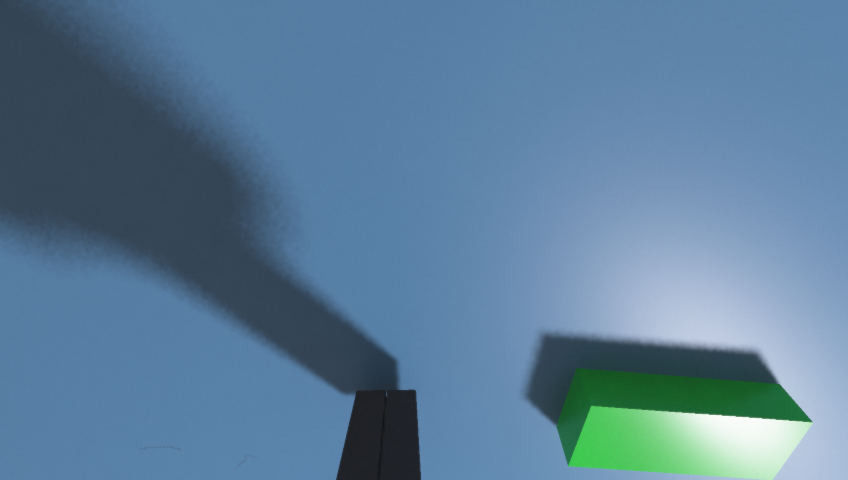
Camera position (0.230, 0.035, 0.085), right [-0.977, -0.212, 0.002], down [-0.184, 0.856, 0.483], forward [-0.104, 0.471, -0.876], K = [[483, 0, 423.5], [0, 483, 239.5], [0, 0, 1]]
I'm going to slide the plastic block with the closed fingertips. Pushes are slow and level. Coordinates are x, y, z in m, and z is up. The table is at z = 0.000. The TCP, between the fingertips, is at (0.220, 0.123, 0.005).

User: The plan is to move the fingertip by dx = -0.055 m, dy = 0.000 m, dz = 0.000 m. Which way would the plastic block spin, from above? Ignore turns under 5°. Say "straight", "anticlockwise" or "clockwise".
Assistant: anticlockwise

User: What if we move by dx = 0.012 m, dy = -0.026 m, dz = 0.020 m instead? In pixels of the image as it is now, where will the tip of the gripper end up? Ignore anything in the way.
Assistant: (337, 384)

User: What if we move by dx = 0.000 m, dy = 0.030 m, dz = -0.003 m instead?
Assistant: (368, 475)

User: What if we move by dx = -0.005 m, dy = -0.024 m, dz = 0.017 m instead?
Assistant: (432, 391)
